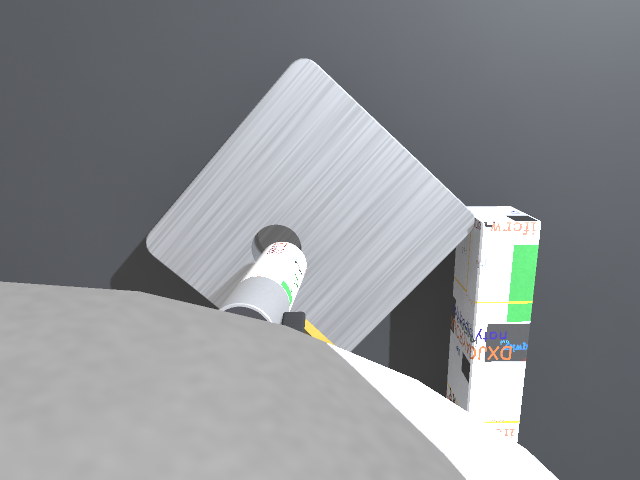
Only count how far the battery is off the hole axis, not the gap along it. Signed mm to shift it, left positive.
3 mm

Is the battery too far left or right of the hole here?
right

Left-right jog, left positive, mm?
3 mm

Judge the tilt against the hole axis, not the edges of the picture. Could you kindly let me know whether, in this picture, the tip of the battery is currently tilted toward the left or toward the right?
The tip is tilted toward the right.

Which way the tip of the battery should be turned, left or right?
It should be turned to the left.

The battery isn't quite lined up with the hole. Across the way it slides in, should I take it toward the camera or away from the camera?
toward
